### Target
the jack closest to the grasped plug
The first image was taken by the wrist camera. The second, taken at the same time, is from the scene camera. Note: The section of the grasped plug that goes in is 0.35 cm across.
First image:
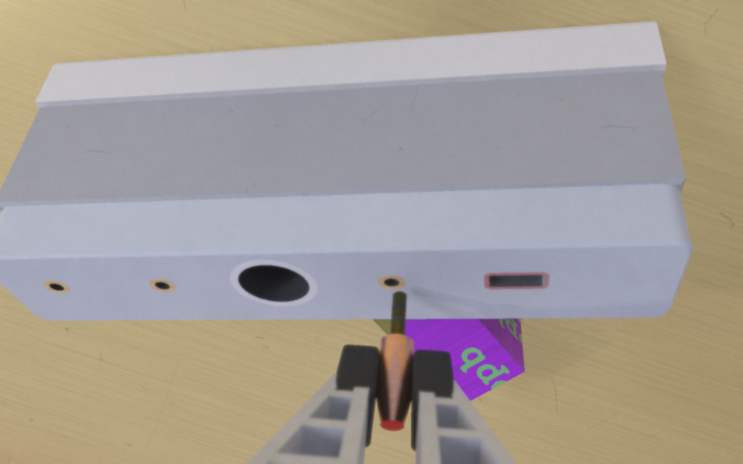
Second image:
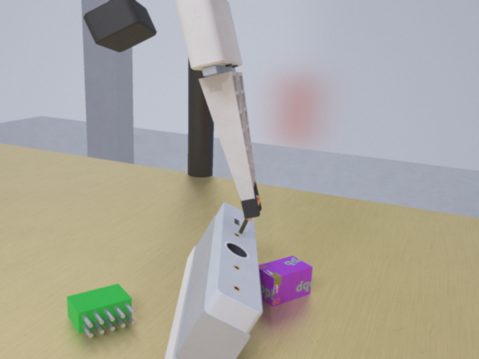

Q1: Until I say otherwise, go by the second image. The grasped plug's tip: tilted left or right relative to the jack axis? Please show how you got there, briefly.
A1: Tip at [240, 233]
30 mm back along its center line: [255, 201]
If it were straight, that would be at [258, 202]
The difference has a component of 3.6 px left
At about 1.25 px/mm, that's 3.6 / 1.25 = 2.9 mm
Its rear end leans asin(2.9 / 30) = 6° that way, so its tip points right
So: right

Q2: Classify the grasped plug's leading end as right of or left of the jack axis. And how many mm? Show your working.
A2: Tip at [240, 233], jack at [236, 235]
Gap along the axis ≈ 2.1 mm
Pushed straight in, it lands at [238, 235]
Its miss has a component of 1.7 px right
Scale that way ≈ 1.23 px/mm
Offset = 1.7 / 1.23 = 1.4 mm
So: 1.4 mm right
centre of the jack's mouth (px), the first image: [391, 282]
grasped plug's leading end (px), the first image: [399, 293]
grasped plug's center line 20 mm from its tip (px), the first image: [395, 366]
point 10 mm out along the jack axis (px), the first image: [389, 319]
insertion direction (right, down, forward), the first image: [0.08, -0.81, 0.58]
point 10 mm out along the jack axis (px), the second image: [243, 225]
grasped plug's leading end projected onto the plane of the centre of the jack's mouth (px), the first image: [400, 286]

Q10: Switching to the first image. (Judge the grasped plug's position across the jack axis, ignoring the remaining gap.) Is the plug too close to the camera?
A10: No.
